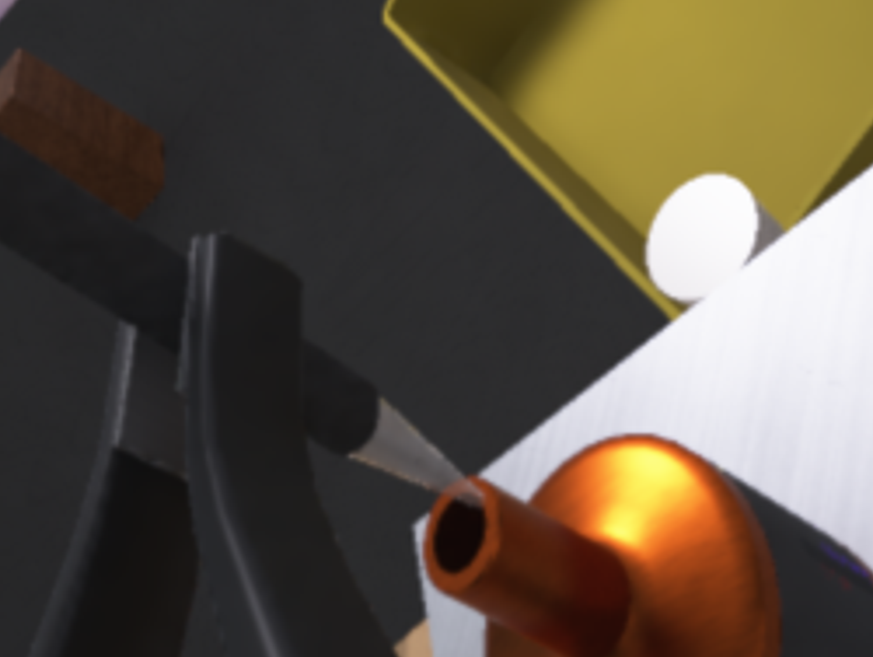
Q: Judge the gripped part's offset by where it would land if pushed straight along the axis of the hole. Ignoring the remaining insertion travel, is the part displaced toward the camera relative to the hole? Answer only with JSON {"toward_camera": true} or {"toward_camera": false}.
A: {"toward_camera": true}
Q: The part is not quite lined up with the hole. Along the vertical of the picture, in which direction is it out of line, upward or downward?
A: Upward
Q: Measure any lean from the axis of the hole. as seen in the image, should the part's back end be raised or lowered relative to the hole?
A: it should be lowered.
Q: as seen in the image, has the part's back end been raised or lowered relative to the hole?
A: it's been raised.
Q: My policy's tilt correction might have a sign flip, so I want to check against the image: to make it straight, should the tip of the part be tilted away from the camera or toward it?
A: The tip should be tilted toward the camera.
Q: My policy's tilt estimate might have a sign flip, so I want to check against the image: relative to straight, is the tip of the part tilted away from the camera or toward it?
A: The tip is tilted away from the camera.
